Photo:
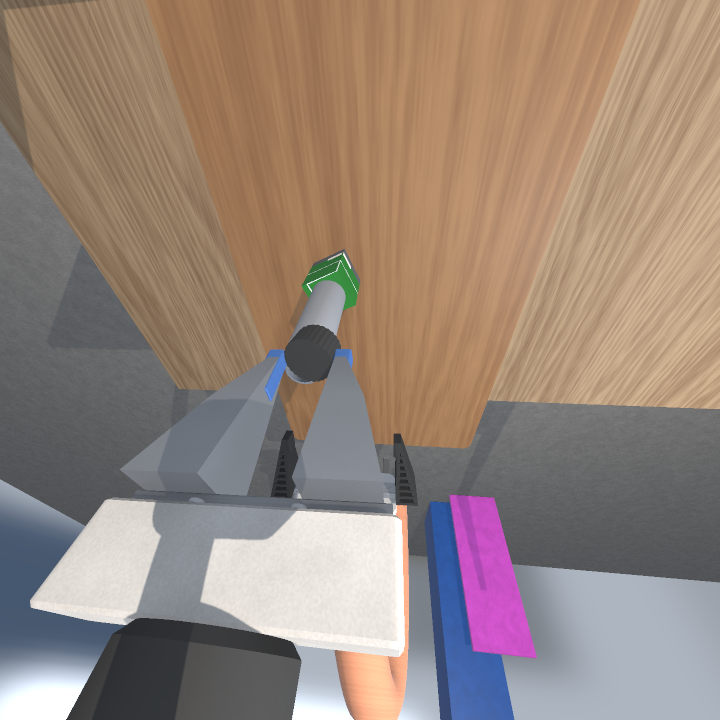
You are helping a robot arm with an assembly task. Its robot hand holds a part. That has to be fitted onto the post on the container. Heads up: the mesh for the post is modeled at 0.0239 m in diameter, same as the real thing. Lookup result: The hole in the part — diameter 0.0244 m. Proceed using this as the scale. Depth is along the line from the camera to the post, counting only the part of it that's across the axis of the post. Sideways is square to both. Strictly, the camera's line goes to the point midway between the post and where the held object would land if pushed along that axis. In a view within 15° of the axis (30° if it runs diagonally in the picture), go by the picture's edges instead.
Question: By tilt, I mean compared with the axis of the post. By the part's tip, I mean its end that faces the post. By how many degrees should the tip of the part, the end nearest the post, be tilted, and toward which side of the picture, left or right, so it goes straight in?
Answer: 9.9° to the left

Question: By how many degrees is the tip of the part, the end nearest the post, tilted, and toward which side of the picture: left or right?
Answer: 9.9° to the right

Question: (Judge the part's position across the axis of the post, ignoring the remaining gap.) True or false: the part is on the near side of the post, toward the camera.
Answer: True

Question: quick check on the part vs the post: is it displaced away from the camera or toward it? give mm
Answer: toward the camera, 31.8 mm

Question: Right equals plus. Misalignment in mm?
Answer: 4.5 mm

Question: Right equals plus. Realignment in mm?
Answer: -4.5 mm
